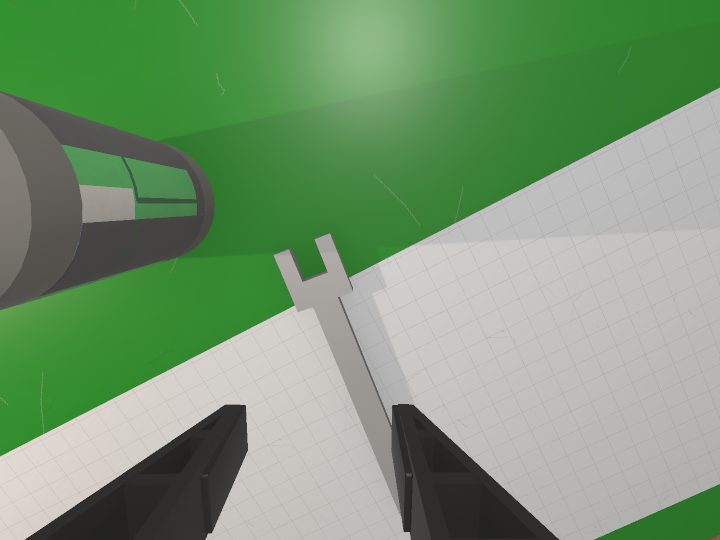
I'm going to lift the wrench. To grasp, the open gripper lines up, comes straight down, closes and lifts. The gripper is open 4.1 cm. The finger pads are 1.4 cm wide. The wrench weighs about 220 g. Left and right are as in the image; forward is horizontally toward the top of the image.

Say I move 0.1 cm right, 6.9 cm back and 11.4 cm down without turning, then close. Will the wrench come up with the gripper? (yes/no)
no

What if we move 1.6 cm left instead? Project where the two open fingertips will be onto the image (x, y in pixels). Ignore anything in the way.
(189, 427) and (334, 426)

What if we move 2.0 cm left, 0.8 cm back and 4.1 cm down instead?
(225, 386) and (330, 386)

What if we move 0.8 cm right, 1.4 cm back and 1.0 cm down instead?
(283, 450) and (413, 449)
